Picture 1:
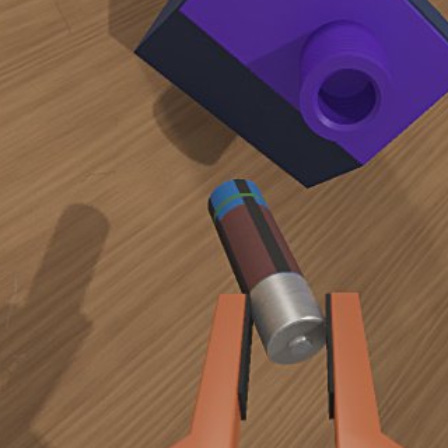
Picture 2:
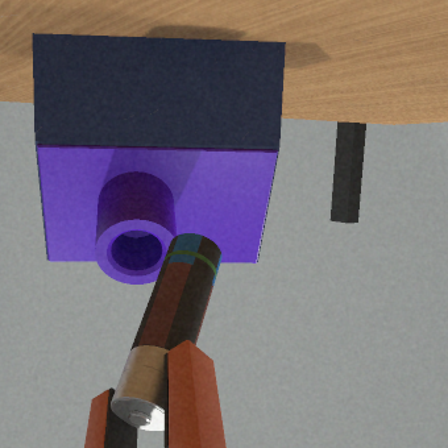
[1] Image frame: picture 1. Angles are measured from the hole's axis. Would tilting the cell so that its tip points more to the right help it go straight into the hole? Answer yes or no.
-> yes
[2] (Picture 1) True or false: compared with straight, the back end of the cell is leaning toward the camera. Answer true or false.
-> false
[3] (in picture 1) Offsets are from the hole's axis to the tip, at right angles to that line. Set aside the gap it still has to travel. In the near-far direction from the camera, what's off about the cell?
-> It's too far from the camera.
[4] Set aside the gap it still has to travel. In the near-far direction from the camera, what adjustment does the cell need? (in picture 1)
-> Move it nearer the camera.
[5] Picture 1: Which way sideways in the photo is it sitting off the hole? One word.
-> left
